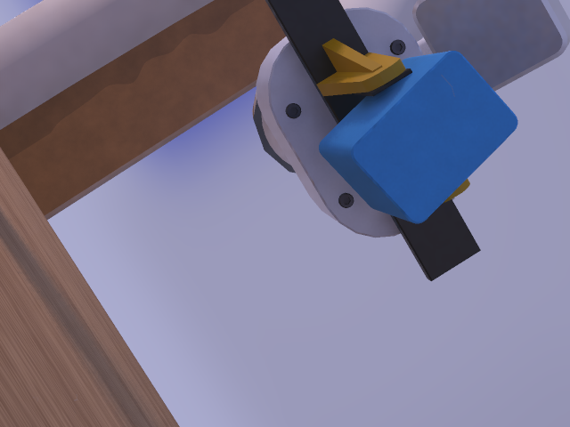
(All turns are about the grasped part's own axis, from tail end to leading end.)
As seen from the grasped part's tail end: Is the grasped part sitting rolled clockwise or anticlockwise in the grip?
Clockwise
